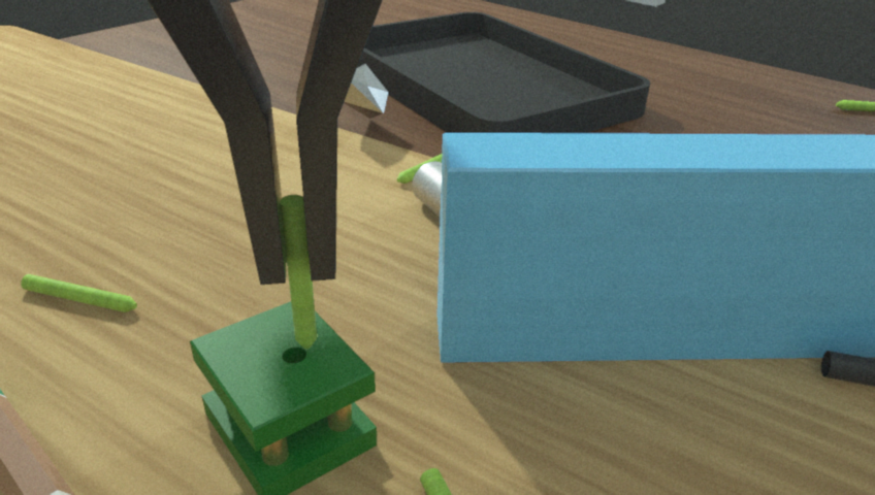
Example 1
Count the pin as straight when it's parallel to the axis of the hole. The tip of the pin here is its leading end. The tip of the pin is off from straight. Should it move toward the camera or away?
toward

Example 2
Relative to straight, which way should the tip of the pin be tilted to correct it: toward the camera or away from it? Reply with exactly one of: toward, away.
toward

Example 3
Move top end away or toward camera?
away

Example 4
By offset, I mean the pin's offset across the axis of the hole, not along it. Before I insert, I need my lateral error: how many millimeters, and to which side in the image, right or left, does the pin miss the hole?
2.7 mm, right

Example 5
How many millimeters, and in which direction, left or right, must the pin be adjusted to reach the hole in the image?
2.7 mm, left

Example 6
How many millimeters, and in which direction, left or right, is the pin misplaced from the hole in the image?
2.7 mm, right
